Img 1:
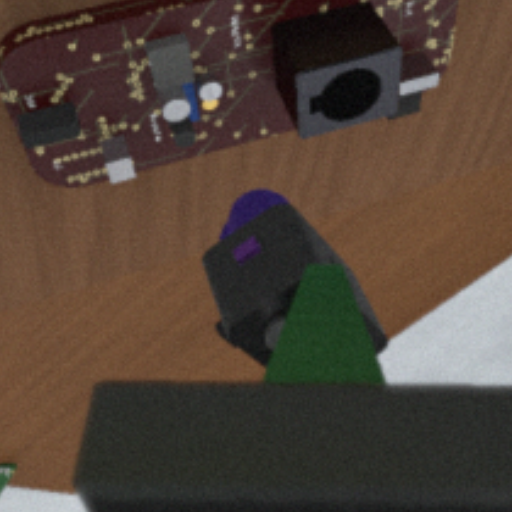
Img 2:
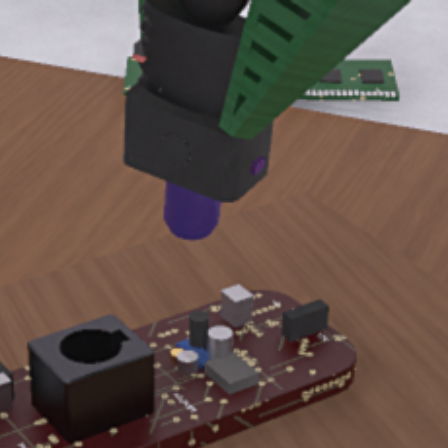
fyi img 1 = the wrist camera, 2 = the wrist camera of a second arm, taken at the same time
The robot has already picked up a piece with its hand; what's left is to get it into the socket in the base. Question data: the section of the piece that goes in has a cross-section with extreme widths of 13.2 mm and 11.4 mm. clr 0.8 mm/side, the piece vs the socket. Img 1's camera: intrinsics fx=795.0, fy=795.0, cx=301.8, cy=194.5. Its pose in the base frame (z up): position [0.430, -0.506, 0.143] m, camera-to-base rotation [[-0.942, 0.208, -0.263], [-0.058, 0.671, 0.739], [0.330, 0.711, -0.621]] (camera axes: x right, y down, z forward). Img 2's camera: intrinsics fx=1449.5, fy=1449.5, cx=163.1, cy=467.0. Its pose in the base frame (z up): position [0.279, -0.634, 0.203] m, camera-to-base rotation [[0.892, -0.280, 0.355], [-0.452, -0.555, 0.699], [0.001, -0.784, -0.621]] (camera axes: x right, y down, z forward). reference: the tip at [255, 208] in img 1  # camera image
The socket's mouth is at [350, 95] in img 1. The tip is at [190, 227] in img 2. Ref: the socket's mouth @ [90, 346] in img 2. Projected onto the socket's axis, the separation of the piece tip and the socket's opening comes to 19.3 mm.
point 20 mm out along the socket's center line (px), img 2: [87, 260]
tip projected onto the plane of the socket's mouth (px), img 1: [225, 134]

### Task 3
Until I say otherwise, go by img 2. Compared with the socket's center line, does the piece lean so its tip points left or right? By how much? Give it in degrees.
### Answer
left, 3°

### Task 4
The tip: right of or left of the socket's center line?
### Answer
right

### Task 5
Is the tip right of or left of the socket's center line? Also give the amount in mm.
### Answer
right, 20.6 mm
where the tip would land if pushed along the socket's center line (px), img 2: [189, 308]
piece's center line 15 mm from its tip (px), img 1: [283, 271]

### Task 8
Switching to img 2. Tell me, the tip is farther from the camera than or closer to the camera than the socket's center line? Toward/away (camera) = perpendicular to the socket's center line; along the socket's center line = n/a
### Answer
farther

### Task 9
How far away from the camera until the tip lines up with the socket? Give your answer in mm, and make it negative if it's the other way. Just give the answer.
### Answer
-14.1

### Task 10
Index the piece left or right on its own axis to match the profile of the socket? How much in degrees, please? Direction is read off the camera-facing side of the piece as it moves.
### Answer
left, 26°

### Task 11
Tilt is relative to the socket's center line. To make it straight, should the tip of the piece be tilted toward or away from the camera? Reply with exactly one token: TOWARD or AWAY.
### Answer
TOWARD

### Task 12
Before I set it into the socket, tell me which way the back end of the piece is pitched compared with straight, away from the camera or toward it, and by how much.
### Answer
Toward the camera by 5°
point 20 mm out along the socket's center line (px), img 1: [392, 168]
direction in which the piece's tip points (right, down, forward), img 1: [-0.33, -0.64, 0.69]
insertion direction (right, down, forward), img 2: [0.00, 0.78, 0.62]

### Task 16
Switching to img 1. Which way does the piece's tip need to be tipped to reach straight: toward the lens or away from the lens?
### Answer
Toward the lens, by 5°.

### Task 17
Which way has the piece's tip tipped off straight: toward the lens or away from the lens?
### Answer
Away from the lens, by 5°.
